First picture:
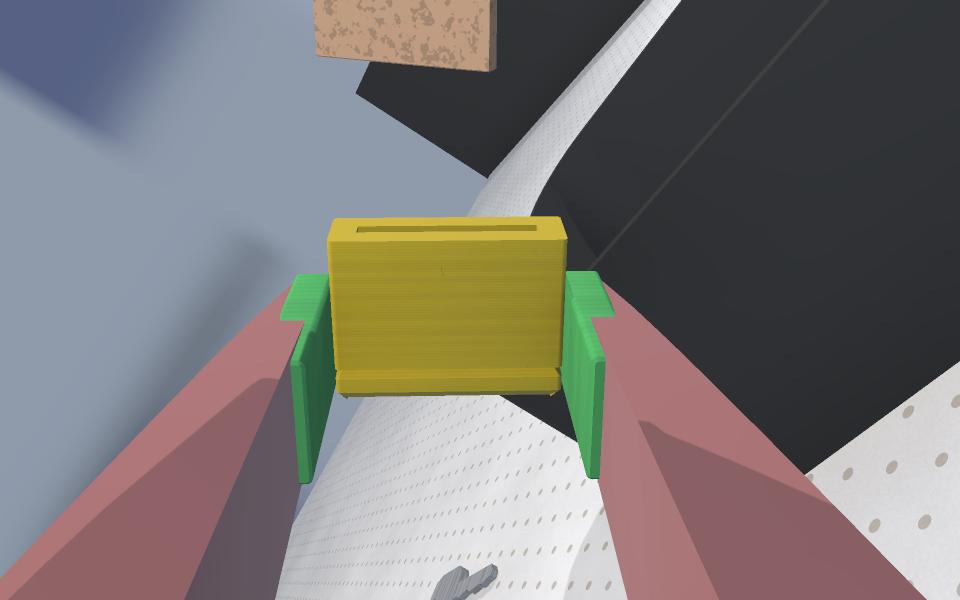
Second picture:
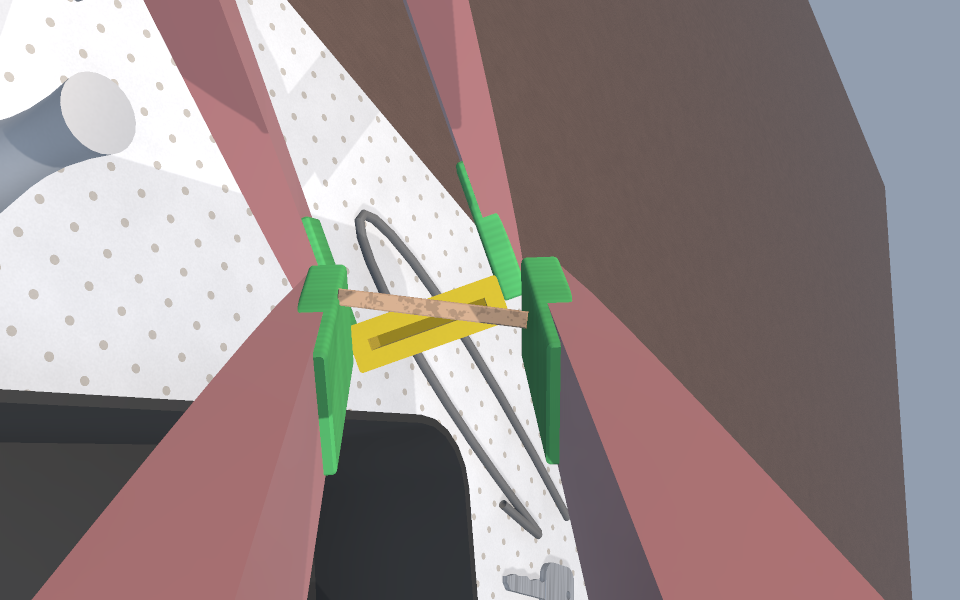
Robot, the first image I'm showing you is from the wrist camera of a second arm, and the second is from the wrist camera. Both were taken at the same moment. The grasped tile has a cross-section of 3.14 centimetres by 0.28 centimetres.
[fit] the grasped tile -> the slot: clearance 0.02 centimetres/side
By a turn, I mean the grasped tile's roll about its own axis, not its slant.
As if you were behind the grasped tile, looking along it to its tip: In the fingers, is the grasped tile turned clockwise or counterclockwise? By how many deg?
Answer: 9.3 deg clockwise

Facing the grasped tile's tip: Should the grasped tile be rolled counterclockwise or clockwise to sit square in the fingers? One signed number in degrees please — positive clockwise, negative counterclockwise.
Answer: 9.3

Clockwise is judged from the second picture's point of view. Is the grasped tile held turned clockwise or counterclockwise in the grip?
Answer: clockwise
